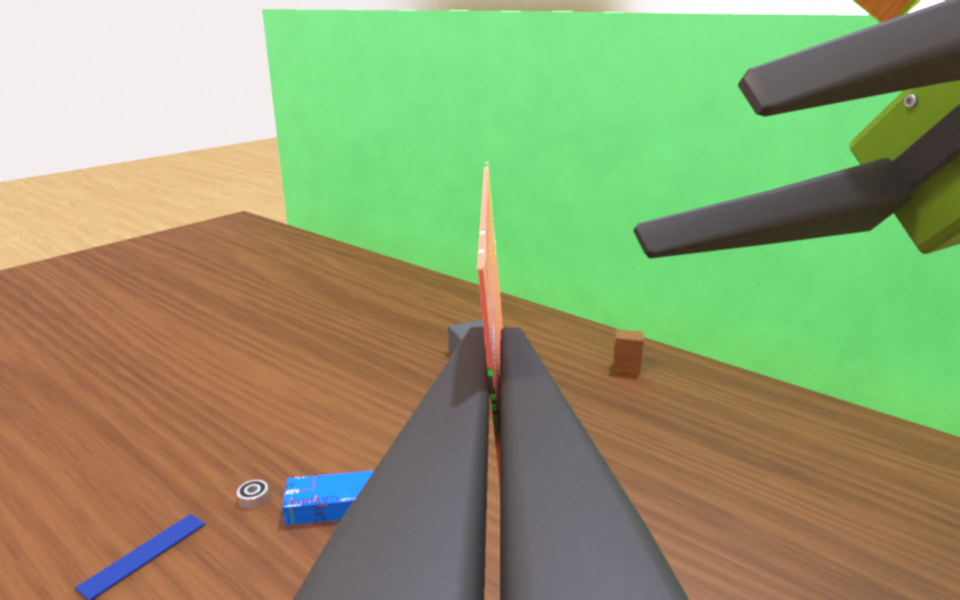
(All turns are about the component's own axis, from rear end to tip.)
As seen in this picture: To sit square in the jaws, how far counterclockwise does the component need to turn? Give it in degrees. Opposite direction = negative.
-5

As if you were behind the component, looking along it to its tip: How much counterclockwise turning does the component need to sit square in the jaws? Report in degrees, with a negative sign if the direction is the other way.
-5

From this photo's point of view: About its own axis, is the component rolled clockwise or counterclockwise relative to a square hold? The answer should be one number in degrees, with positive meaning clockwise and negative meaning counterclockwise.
-5

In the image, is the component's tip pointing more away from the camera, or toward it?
Away

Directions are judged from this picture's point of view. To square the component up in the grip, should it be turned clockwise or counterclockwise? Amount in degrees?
Clockwise, 5°
